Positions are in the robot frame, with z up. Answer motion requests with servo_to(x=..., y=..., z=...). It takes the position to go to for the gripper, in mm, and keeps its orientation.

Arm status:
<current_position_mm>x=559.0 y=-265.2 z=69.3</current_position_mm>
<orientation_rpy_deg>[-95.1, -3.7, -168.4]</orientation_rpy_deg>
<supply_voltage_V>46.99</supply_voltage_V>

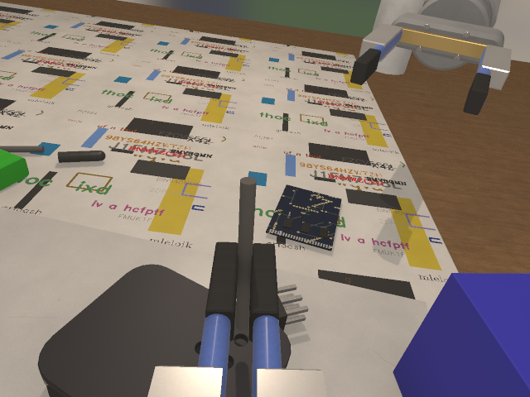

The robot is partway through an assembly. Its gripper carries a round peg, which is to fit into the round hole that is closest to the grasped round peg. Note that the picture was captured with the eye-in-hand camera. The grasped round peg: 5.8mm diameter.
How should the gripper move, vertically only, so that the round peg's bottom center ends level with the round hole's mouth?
servo_to(x=559.0, y=-265.2, z=55.1)
